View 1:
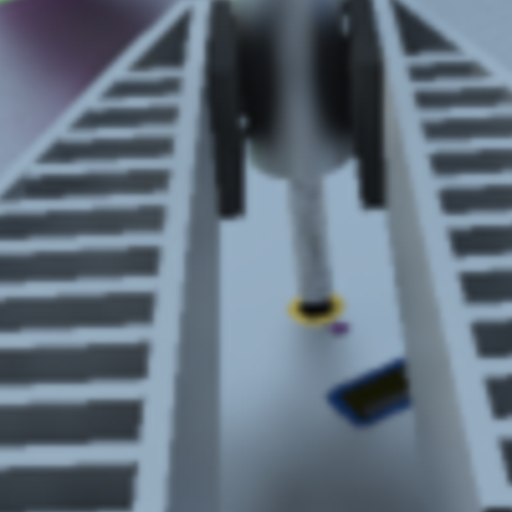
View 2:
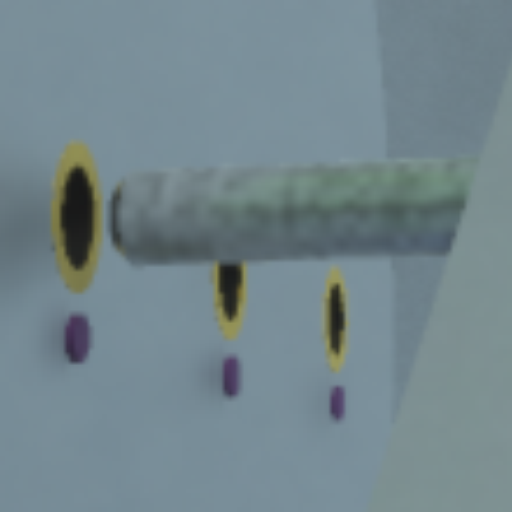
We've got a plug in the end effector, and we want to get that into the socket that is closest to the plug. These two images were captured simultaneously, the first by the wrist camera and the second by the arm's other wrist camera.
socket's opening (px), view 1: (316, 307)
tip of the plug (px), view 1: (315, 295)
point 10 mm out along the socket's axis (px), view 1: (309, 231)
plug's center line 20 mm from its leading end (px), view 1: (300, 135)
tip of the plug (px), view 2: (119, 218)
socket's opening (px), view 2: (77, 217)
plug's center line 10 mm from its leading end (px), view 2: (358, 209)
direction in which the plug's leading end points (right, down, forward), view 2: [-1.00, 0.04, 0.04]
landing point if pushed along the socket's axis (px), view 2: (76, 220)
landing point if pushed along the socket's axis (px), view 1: (316, 308)
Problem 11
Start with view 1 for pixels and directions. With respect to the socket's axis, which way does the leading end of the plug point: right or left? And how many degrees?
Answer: 0 deg
